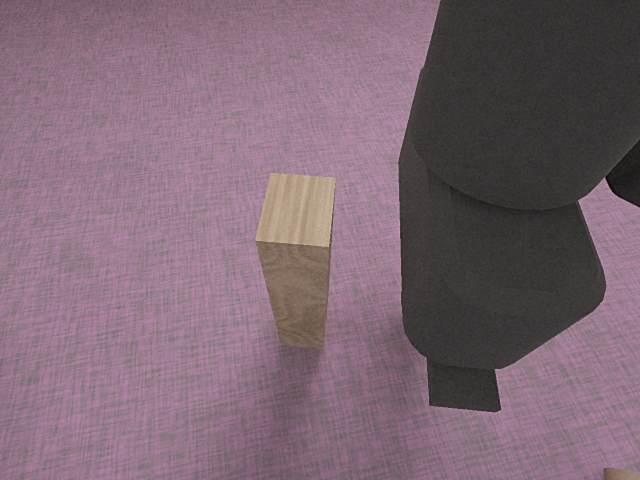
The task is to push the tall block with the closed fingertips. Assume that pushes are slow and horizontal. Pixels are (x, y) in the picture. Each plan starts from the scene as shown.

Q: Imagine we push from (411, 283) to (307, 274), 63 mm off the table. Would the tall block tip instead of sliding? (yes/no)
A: yes

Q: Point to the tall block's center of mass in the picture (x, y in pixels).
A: (302, 278)

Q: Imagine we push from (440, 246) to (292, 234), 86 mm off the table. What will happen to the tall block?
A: It starts to tip over.
